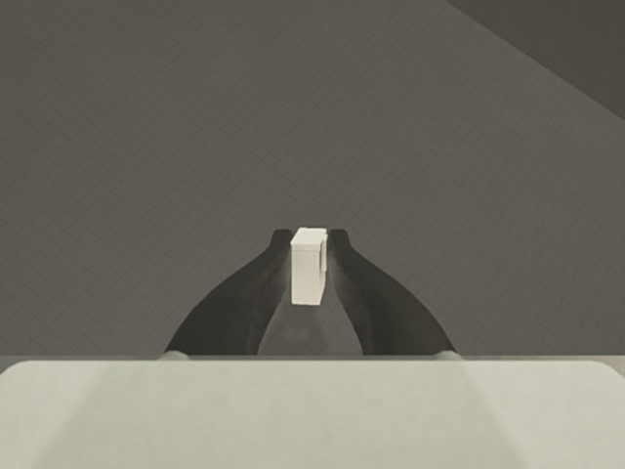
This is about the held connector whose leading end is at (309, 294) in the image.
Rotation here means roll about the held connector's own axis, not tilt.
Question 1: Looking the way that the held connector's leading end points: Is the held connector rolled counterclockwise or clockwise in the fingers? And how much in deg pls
7 degrees clockwise
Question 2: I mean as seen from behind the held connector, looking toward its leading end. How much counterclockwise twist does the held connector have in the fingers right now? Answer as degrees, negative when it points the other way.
-7
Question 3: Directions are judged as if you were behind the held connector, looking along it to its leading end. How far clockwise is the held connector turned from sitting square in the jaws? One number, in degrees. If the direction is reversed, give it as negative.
7
